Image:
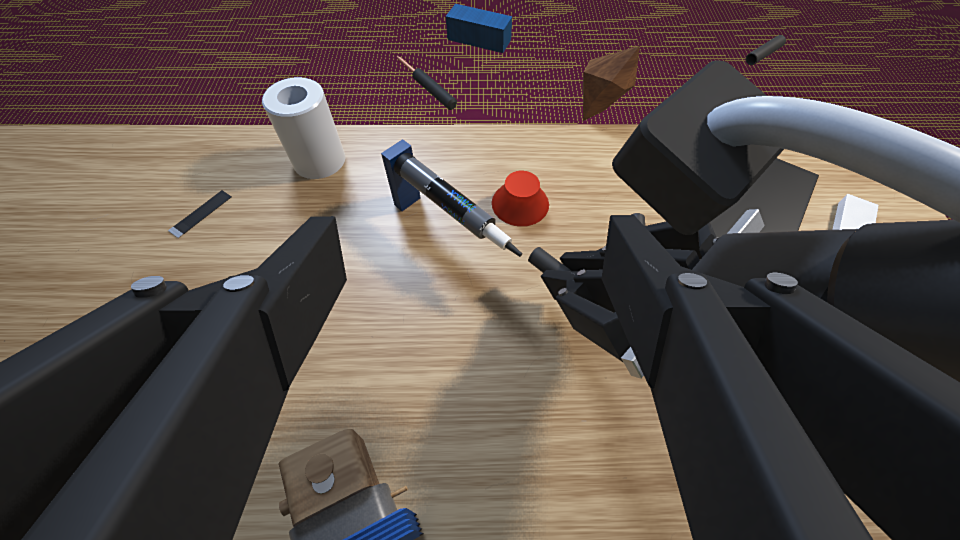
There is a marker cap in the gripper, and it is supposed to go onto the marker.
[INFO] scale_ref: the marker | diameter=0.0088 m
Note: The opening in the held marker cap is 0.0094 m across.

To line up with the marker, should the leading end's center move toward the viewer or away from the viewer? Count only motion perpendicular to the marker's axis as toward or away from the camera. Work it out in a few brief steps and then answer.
Leading end at (533, 254), marker at (520, 255)
Gap along the axis ≈ 0.2 mm
Pushed straight on, it lands at (533, 253)
Its miss has a component of 9.4 px away from the viewer
Scale that way ≈ 0.55 px/mm
Offset = 9.4 / 0.55 = 17.1 mm
Answer: toward
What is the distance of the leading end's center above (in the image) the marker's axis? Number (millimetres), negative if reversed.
+5.1
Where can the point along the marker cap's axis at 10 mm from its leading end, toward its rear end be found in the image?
(546, 263)
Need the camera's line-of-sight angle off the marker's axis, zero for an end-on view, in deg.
71
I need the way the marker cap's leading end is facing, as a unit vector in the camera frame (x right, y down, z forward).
[-0.72, -0.59, 0.35]
